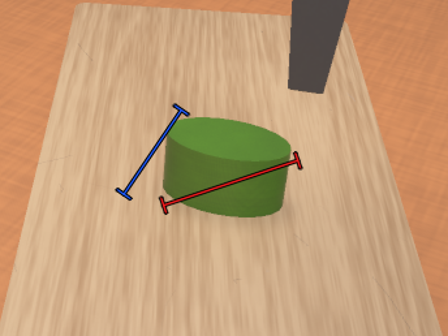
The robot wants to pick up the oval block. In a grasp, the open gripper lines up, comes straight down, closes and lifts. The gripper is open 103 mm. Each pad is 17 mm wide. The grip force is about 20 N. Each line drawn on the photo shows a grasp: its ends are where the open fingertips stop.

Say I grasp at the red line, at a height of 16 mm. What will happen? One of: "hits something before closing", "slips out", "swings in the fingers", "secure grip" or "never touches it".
secure grip
